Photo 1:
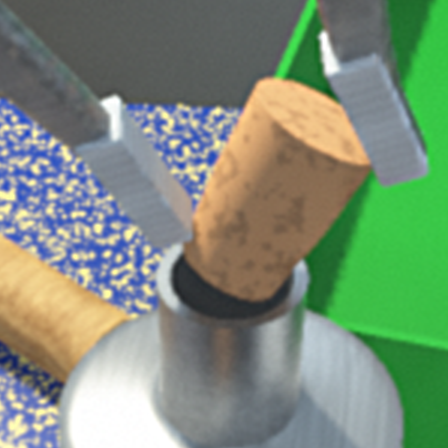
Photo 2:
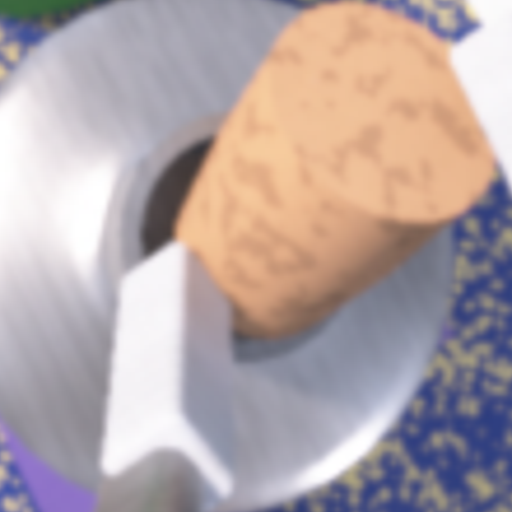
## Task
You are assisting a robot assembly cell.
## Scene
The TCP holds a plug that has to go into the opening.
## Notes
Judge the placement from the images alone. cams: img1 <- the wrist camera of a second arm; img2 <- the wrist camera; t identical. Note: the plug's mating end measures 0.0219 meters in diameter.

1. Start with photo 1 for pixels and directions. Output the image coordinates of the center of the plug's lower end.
(228, 265)
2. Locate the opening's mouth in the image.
(231, 276)
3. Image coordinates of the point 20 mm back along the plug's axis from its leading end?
(285, 173)
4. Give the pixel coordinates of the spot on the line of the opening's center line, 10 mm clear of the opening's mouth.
(232, 233)
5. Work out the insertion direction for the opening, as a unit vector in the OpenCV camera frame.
[0.06, 0.65, 0.76]
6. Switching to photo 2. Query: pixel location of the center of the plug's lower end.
(256, 255)
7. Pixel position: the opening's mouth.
(241, 234)
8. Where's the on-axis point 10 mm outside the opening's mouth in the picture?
(255, 232)
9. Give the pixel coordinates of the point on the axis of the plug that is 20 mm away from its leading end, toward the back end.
(335, 163)
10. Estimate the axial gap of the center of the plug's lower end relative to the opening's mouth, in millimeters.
5
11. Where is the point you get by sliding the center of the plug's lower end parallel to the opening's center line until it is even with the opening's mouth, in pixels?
(250, 256)
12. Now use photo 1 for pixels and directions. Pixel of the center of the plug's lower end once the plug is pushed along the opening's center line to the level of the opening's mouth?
(228, 285)
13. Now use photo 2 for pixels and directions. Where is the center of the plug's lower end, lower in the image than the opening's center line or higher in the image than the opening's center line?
Lower
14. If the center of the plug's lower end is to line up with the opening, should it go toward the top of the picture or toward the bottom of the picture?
Up
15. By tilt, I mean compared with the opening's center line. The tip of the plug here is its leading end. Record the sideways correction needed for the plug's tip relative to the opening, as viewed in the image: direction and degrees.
Right, 15°
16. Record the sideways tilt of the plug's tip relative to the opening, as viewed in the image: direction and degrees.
Left, 15°
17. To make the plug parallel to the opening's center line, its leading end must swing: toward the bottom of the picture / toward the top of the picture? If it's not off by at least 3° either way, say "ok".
Up
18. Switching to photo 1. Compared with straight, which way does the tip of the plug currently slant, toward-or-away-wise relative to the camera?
Toward the camera
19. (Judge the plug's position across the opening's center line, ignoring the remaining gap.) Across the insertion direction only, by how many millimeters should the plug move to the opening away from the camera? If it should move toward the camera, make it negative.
+2 mm
